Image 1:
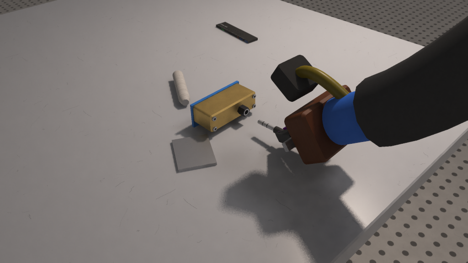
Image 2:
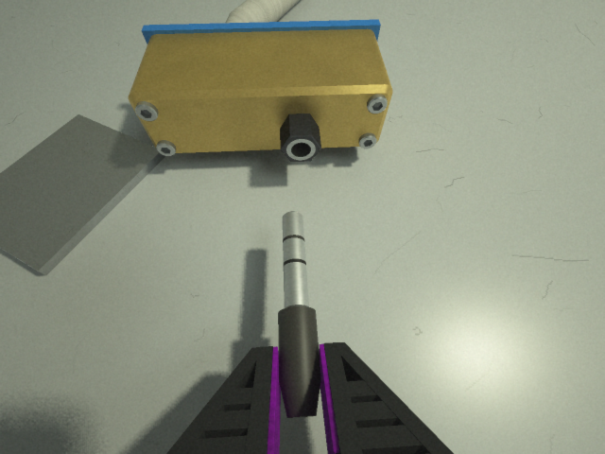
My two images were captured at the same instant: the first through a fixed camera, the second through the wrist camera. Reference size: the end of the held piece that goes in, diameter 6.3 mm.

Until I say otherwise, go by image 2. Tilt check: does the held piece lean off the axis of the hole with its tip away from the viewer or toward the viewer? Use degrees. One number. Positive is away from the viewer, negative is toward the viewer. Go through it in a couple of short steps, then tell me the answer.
If it were straight, the held piece would be seen about 57° from end-on
It's seen about 55° from end-on
Its rear end leans 57 - 55 = 2° toward the viewer, so its tip points away from the viewer
So: 2
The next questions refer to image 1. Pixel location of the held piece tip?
(258,121)
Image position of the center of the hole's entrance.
(246,112)
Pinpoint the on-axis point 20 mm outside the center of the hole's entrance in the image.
(256,117)
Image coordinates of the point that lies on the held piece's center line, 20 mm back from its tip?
(269,126)
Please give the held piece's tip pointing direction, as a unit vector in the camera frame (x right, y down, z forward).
[-0.70, -0.37, 0.61]
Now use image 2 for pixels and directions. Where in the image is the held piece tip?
(292,215)
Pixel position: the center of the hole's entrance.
(301,149)
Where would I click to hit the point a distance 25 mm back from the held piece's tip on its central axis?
(296,293)
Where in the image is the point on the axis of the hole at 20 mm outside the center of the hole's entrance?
(304,195)
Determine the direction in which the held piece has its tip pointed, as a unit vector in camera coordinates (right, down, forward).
[-0.06, -0.84, 0.55]
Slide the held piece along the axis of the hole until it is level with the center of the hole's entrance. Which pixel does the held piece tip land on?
(289,150)
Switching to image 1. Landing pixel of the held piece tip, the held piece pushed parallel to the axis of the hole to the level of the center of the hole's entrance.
(244,113)
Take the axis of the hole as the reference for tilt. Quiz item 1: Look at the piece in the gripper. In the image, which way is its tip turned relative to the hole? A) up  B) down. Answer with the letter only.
B
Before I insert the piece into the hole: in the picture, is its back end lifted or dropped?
Lifted
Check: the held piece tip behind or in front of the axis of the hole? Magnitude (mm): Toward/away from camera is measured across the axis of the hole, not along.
2.9 mm in front
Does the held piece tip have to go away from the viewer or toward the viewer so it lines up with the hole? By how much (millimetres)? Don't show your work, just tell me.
2.9 mm away
